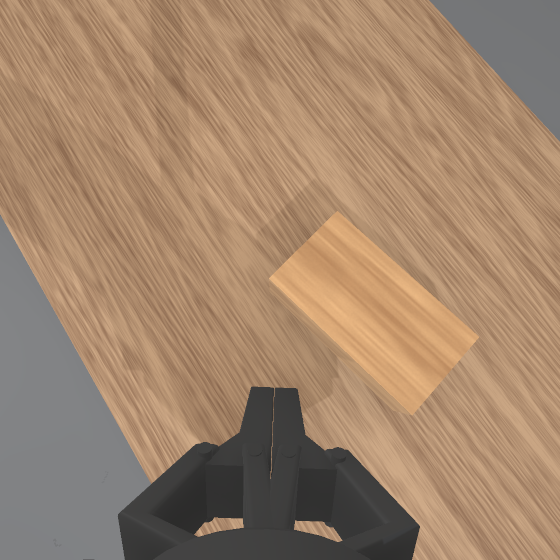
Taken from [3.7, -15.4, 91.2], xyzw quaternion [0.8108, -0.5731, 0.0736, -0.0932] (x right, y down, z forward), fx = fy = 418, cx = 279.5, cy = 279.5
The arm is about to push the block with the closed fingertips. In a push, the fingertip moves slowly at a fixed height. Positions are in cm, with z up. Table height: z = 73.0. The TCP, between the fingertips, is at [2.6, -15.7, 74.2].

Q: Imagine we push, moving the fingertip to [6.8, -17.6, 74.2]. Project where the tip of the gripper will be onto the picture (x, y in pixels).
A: [352, 326]

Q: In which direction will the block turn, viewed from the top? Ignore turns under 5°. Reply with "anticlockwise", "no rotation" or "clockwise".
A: no rotation

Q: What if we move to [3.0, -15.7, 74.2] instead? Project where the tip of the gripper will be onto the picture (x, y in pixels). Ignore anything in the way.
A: [276, 402]

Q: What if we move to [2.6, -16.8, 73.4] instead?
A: [298, 419]

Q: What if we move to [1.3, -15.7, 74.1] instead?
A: [262, 444]

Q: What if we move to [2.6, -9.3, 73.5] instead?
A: [127, 356]
